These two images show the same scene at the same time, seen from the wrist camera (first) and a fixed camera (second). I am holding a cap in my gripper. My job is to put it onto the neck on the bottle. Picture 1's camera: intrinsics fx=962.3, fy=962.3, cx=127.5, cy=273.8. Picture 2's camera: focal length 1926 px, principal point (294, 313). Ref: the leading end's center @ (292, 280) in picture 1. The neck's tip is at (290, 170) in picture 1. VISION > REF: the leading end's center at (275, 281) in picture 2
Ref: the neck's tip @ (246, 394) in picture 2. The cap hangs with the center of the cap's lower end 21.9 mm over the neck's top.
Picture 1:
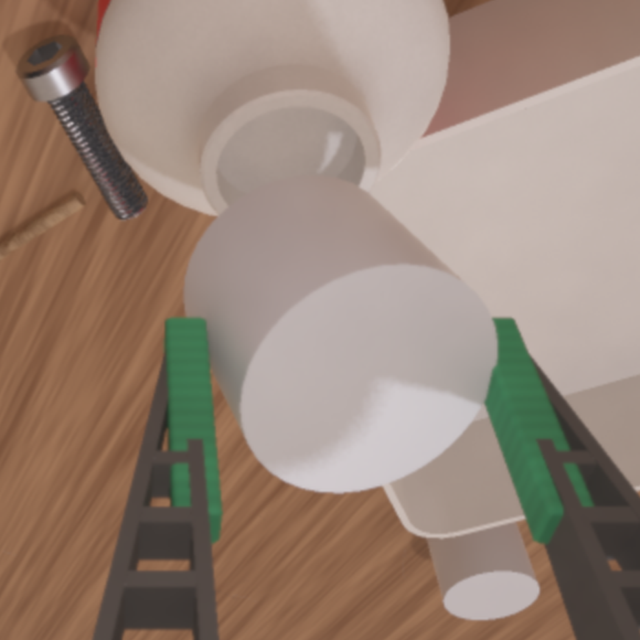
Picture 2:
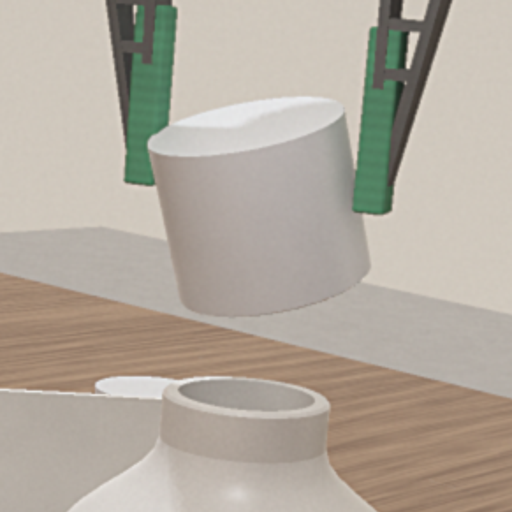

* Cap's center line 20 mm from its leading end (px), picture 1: (338, 341)
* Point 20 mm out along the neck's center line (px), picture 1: (305, 241)
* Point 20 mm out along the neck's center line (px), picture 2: (255, 294)
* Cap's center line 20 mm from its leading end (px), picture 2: (257, 184)
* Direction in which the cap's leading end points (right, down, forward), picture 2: [0.17, 0.93, 0.33]
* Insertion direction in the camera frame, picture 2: [-0.09, 0.98, 0.17]
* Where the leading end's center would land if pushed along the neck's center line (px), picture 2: (265, 389)
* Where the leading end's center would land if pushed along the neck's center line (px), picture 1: (277, 201)
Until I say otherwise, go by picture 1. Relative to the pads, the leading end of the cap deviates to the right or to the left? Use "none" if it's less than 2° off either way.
Left
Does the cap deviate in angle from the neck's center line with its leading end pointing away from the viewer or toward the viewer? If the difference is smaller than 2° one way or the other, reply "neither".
Away
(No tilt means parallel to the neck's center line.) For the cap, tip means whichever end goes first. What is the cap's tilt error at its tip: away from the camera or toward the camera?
The tip is off by 10° away from the camera.
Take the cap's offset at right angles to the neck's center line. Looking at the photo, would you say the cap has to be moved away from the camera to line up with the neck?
No
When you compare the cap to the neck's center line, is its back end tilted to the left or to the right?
Right
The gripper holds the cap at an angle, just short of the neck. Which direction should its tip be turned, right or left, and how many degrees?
Right, 15 degrees
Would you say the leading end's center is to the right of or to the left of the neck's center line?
Left
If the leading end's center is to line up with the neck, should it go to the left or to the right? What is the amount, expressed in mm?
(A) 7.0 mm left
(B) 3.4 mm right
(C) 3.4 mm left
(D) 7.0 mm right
B
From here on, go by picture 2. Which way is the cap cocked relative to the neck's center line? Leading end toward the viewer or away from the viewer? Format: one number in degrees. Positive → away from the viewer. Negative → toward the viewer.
10
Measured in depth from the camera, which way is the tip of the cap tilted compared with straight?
Away from the camera
